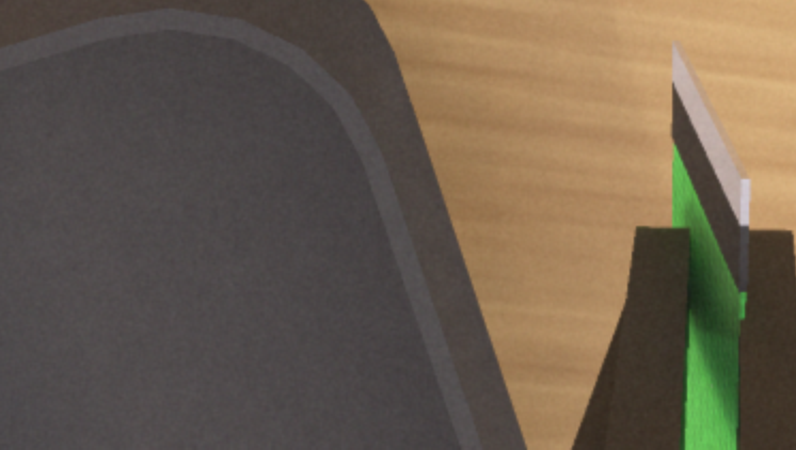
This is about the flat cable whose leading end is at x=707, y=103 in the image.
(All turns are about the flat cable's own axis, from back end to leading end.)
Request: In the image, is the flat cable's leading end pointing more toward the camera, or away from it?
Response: toward
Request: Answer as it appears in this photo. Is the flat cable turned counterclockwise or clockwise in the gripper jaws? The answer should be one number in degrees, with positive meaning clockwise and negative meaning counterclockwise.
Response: -13
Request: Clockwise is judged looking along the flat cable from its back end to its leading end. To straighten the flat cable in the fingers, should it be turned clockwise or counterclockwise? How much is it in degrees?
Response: 13° counterclockwise
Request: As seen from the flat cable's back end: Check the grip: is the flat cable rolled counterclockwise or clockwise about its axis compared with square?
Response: clockwise
